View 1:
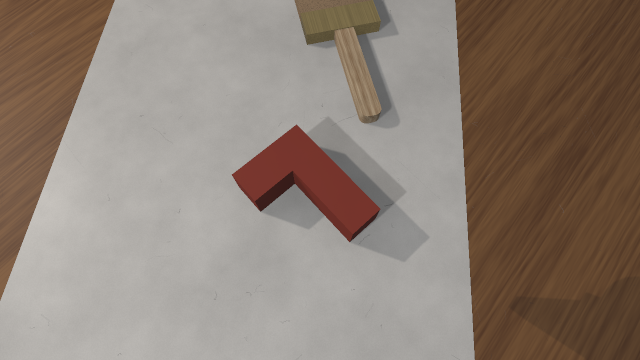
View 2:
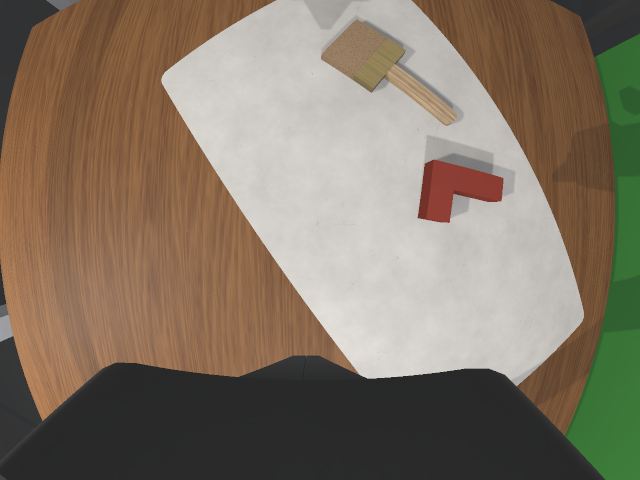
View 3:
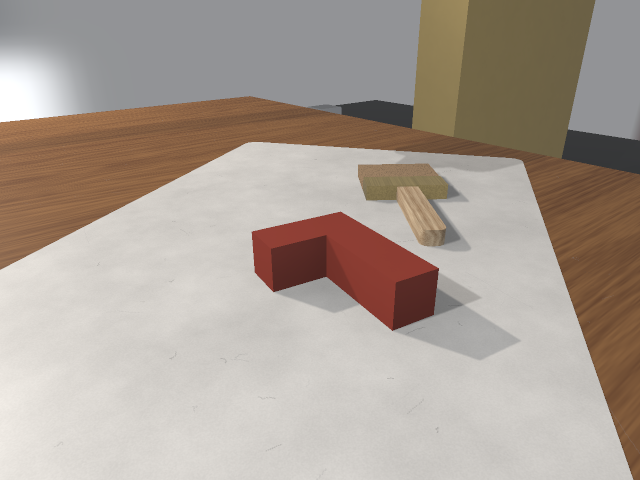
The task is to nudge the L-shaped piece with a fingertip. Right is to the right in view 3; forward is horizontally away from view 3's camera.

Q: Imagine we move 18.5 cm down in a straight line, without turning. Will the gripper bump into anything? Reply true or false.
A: false
